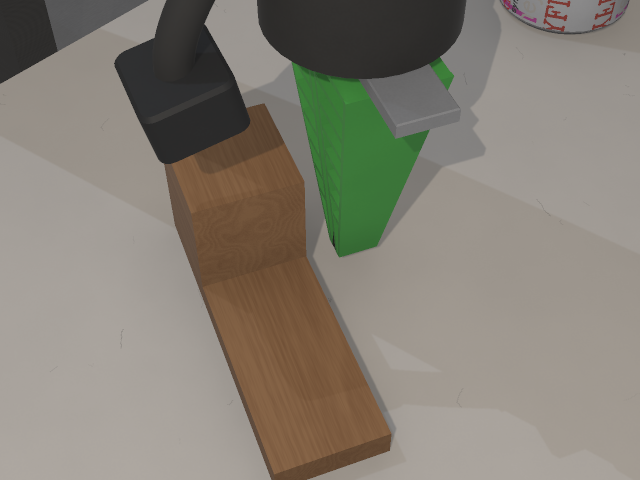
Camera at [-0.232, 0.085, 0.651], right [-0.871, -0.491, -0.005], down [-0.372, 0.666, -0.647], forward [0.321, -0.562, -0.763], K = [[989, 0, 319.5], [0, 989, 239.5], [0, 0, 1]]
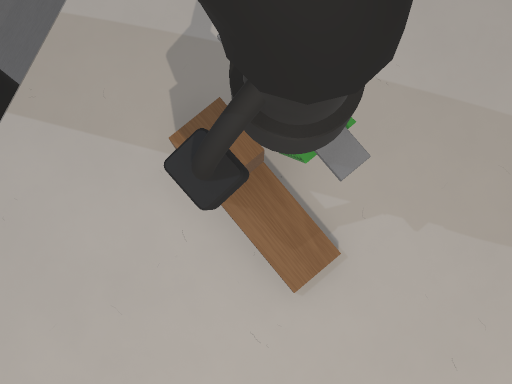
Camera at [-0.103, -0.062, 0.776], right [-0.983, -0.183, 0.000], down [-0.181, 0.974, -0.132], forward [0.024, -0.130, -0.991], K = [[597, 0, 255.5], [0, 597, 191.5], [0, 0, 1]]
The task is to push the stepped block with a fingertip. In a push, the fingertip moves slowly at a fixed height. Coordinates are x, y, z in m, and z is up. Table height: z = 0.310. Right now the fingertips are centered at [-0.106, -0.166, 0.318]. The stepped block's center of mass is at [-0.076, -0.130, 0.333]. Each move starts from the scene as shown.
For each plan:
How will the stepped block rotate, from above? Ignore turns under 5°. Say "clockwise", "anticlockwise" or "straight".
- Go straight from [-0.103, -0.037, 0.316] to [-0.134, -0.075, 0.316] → anticlockwise
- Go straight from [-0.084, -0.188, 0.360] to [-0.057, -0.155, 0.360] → anticlockwise
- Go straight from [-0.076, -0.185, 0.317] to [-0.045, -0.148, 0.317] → anticlockwise
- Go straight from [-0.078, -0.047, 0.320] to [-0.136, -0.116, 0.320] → anticlockwise
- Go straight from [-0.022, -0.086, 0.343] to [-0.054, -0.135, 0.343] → clockwise
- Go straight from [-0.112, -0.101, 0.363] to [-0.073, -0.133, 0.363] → straight
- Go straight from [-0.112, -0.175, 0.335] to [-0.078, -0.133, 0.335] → straight
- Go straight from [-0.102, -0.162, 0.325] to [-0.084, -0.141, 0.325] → straight
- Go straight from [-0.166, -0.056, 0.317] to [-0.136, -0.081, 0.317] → straight
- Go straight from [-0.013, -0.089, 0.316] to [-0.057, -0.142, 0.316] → clockwise
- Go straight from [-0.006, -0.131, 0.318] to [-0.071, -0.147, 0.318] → clockwise
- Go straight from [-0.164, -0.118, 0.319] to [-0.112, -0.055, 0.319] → clockwise
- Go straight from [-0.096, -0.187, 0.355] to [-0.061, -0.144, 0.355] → anticlockwise
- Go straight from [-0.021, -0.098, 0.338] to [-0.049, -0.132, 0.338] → clockwise
